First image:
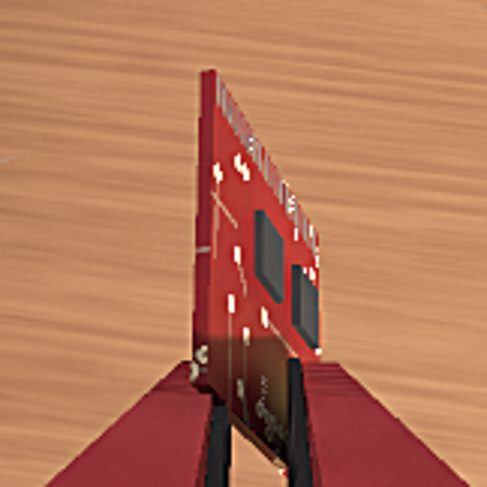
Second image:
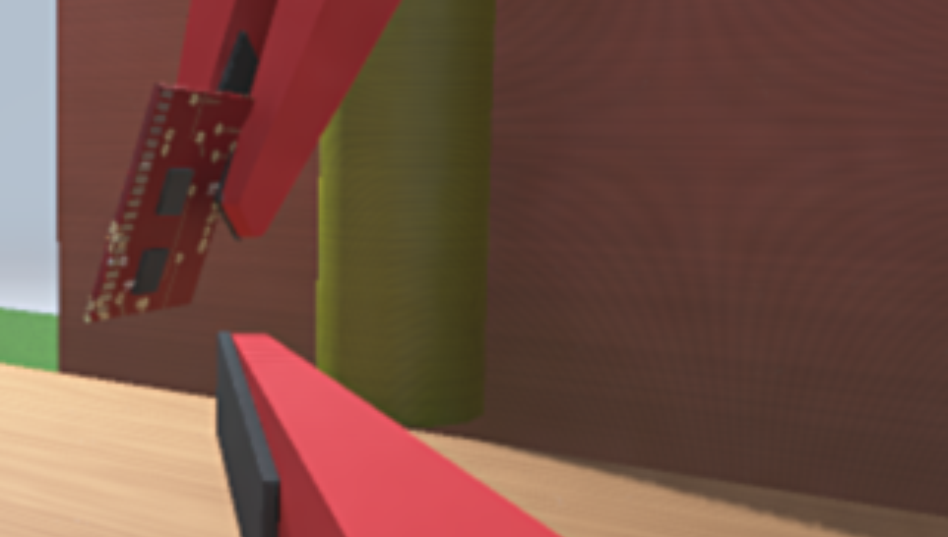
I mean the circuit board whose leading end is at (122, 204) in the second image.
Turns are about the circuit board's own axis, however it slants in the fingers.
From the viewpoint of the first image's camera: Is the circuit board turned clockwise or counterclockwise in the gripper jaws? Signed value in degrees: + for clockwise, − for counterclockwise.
-18.2

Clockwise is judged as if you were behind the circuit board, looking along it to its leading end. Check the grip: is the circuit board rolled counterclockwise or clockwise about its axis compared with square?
Counterclockwise

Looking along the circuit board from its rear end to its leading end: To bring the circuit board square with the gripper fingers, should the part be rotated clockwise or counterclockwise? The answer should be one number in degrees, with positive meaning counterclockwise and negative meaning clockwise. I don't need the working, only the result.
-18.2

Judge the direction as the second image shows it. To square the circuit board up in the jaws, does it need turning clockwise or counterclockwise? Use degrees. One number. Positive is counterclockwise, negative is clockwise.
18.2
